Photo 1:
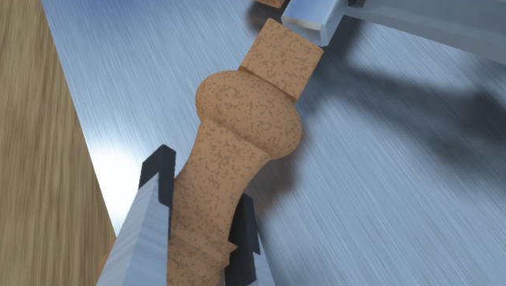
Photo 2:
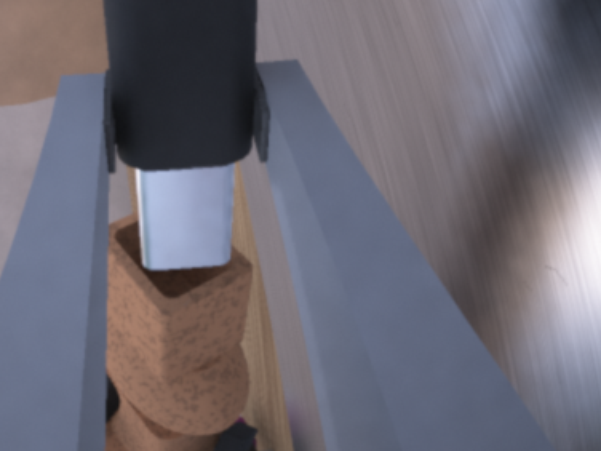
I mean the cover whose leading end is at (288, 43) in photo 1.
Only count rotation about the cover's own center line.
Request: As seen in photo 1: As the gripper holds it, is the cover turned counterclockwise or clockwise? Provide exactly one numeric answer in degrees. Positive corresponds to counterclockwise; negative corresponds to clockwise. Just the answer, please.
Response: +25

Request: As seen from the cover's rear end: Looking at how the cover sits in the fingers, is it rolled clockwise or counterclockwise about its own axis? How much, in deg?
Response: Counterclockwise, 25°

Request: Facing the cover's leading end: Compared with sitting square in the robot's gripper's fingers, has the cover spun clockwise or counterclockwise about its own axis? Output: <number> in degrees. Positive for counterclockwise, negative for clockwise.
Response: -25
